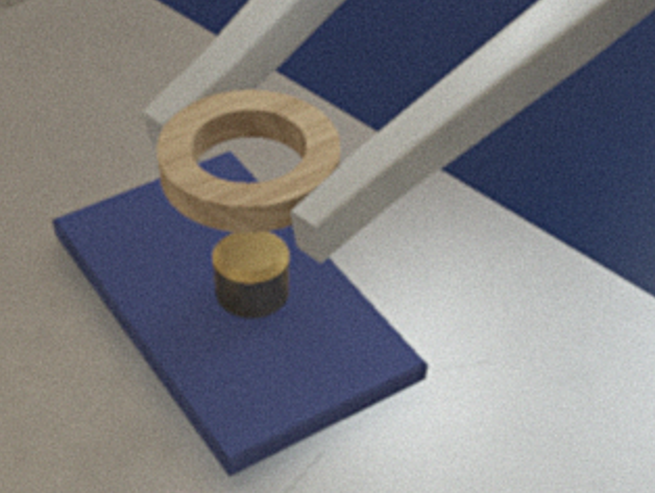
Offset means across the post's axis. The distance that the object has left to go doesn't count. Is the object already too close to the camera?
No
